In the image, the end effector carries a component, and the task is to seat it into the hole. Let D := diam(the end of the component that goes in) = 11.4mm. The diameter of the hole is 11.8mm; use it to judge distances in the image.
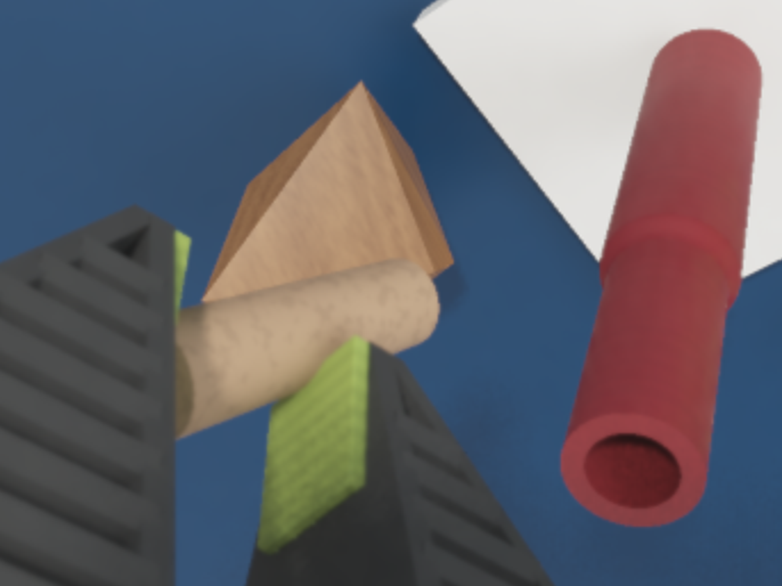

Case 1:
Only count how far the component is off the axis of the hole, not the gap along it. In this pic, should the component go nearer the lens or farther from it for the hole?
Farther
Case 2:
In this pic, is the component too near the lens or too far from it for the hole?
Too near
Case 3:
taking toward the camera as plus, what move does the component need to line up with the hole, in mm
-16.8 mm
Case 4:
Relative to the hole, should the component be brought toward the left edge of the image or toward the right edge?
It should be brought toward the right edge.
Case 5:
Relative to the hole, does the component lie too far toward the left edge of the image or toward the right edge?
It lies too far toward the left edge.
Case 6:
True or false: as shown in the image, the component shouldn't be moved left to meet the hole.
True
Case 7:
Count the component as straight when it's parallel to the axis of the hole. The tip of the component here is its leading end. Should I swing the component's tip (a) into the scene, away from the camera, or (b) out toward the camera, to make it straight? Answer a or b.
b
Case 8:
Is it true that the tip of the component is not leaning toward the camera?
Yes
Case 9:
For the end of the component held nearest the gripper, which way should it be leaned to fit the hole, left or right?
right
